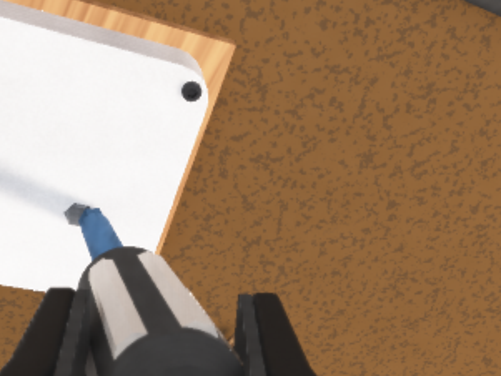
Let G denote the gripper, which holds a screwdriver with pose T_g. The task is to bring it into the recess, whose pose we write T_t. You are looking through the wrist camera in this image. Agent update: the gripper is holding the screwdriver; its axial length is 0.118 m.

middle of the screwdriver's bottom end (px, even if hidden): (92, 220)
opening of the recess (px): (79, 215)
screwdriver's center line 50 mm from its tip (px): (113, 266)
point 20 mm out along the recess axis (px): (78, 259)
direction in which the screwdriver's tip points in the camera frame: [-0.24, -0.25, 0.94]
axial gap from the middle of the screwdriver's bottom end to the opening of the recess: 1.4 mm
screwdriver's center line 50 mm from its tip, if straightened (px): (93, 349)
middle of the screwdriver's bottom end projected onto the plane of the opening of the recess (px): (92, 217)

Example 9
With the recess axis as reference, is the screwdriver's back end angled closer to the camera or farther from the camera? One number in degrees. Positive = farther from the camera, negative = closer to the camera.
-24

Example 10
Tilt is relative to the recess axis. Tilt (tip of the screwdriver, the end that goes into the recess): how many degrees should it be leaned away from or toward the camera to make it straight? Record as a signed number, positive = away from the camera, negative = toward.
-24°

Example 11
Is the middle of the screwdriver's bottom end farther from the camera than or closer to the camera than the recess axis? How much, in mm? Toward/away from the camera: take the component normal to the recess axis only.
farther, 0.6 mm

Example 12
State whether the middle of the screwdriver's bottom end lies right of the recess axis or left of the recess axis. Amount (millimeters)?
right, 3.7 mm

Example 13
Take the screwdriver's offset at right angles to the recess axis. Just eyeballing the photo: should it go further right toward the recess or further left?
It should go further left.

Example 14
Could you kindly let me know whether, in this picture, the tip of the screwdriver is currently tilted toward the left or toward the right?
The tip is tilted toward the left.

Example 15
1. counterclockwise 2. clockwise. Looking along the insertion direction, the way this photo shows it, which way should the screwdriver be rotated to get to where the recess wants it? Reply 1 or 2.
2
